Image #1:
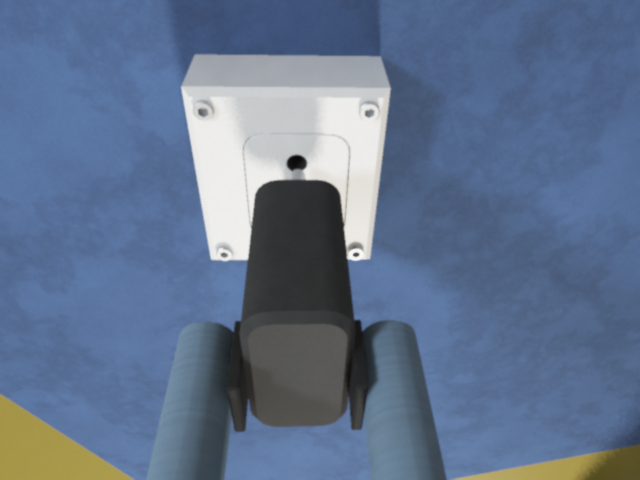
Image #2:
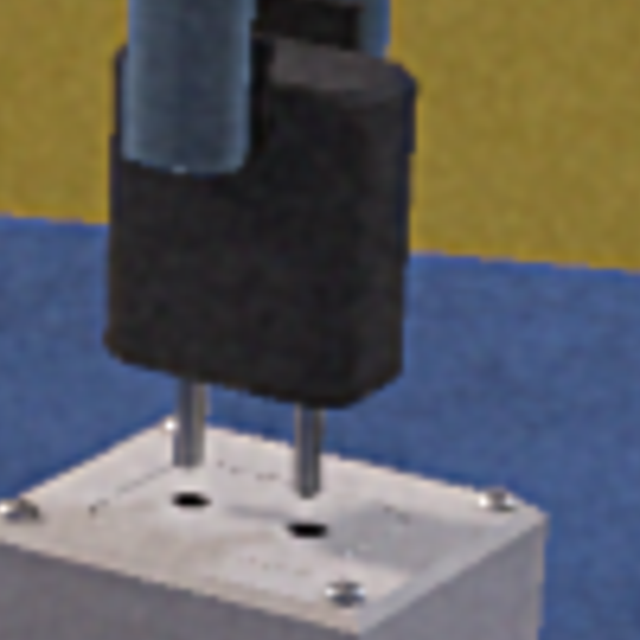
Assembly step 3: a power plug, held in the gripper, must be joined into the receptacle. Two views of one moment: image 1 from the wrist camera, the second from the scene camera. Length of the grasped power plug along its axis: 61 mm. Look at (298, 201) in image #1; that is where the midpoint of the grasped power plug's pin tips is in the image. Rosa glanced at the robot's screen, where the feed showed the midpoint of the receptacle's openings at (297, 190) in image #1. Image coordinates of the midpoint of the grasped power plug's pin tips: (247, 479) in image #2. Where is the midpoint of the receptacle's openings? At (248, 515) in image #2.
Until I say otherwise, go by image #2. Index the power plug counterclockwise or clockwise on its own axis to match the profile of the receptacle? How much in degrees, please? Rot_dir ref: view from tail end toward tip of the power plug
0.0°
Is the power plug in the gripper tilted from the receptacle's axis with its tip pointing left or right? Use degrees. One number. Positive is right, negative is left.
0.2
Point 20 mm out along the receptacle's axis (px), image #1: (296, 232)
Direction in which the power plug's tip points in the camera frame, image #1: [-0.03, -0.66, 0.75]
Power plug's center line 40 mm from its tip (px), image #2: (259, 205)
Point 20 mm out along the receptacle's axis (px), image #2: (254, 380)
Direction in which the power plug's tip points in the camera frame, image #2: [-0.07, 0.92, 0.39]
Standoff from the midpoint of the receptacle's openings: 5 mm
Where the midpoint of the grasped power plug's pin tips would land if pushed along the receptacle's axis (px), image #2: (245, 515)
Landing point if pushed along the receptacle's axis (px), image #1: (298, 190)
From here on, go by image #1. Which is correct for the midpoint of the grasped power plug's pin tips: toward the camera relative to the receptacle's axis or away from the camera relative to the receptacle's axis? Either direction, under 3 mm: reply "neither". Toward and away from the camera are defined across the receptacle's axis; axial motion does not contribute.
neither
